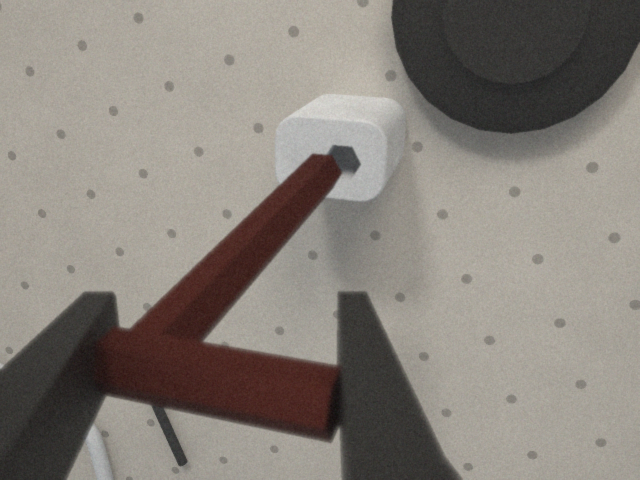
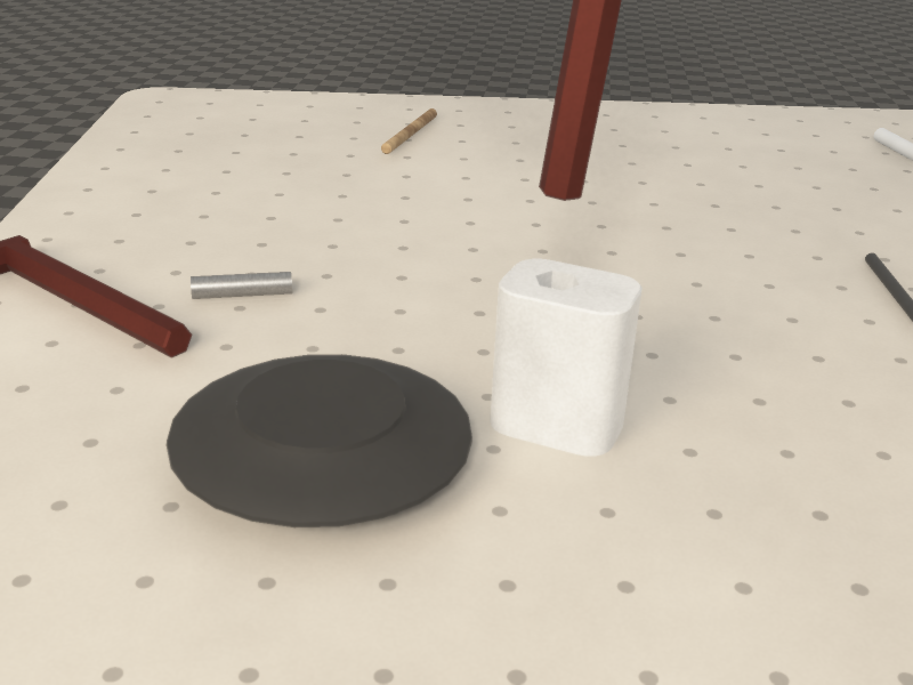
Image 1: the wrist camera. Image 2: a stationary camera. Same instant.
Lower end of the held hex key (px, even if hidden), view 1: [323, 170]
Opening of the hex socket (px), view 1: [341, 162]
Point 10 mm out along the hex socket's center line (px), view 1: [333, 171]
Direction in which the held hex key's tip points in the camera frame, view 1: [0.32, -0.42, 0.85]
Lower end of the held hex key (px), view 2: [559, 194]
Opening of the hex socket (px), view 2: [557, 280]
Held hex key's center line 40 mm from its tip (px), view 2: [595, 7]
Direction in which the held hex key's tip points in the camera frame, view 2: [-0.14, 0.89, 0.42]
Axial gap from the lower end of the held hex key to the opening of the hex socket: 22 mm
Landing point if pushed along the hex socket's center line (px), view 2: [551, 286]
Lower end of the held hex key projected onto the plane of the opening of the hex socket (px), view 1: [343, 149]
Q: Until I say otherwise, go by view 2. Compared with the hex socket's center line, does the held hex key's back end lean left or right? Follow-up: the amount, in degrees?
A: Right, 5.6 deg
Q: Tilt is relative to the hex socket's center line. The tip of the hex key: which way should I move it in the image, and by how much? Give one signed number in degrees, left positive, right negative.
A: -5.6°
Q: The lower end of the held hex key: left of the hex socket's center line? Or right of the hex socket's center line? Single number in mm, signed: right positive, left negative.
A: -1
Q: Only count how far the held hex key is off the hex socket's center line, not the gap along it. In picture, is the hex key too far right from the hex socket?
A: No
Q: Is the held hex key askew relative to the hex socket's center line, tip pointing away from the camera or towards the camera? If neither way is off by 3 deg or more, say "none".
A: Towards
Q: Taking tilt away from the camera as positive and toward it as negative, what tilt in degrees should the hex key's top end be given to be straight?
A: -3.9°
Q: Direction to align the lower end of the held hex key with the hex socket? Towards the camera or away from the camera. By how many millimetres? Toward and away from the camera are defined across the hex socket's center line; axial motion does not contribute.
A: Away, 3 mm
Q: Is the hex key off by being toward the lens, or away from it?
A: Toward the lens, 3 mm.
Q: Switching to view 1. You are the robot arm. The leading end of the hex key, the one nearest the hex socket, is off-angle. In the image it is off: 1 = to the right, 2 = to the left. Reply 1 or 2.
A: 1
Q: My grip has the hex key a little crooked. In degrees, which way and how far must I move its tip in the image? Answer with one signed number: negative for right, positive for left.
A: 4.5°
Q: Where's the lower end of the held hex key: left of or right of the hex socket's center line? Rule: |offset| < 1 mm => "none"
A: none
